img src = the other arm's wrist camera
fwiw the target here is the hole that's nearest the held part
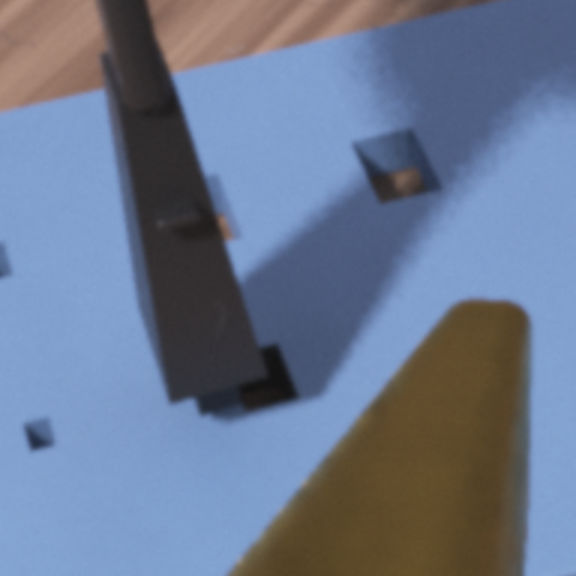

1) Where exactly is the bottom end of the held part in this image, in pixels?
[212, 388]
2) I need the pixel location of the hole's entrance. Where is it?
[261, 377]
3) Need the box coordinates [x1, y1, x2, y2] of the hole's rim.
[226, 344, 297, 411]
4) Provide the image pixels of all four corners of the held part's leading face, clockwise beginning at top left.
[184, 370], [225, 358], [242, 405], [200, 418]
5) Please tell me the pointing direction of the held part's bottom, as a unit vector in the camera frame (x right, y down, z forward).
[0.10, 0.81, 0.58]
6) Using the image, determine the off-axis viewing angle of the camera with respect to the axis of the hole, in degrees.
48°
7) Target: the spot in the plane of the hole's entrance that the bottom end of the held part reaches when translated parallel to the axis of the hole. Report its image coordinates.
[215, 402]
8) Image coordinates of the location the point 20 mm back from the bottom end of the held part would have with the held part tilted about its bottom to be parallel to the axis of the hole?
[182, 191]
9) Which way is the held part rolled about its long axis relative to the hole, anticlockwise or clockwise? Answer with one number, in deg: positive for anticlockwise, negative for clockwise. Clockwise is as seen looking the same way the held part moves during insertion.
-1
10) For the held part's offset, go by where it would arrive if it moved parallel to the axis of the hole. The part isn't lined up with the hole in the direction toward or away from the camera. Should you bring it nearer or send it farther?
Farther
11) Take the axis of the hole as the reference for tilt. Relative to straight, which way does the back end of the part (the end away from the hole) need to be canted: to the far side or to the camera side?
Camera side
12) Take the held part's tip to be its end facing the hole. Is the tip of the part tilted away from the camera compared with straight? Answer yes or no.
no
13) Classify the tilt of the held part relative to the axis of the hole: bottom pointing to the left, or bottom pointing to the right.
Right
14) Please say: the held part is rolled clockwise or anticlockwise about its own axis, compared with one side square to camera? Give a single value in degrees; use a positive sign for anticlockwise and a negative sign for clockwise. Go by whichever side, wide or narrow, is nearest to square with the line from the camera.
4
